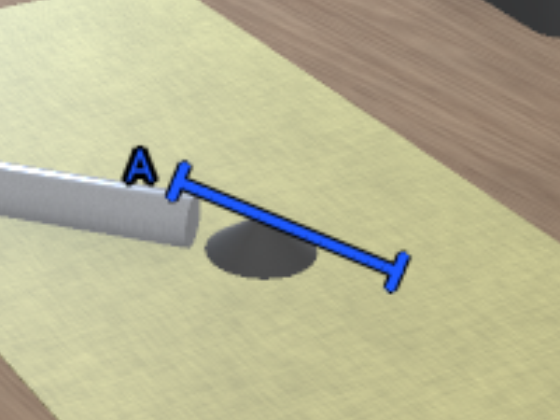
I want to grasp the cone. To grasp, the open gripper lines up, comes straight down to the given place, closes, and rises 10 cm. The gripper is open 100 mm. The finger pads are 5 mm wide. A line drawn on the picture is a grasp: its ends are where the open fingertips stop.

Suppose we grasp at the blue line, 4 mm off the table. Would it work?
No.
